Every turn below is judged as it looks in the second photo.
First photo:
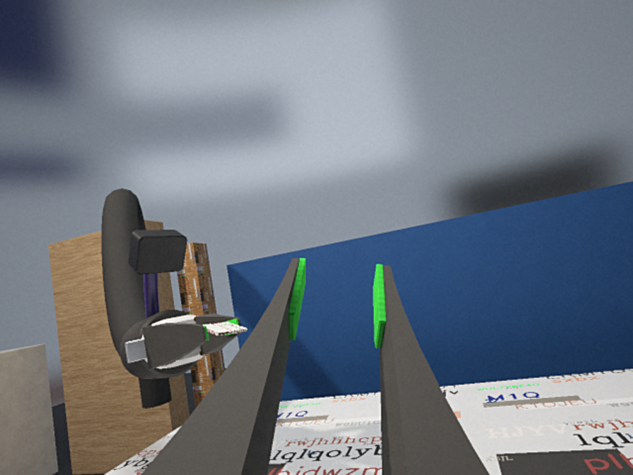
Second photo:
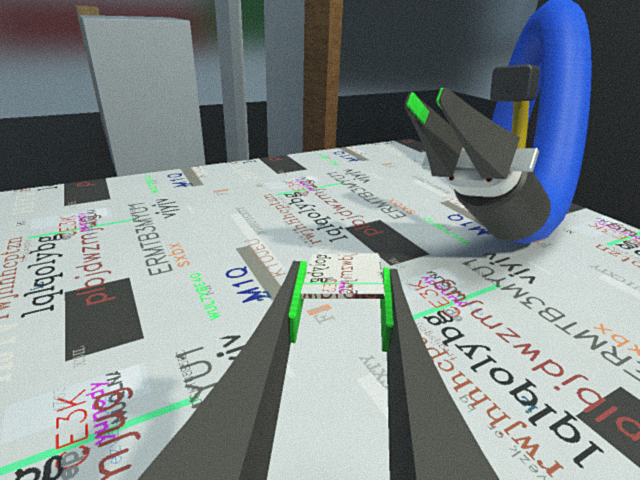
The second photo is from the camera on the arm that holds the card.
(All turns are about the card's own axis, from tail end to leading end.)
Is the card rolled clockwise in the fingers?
No
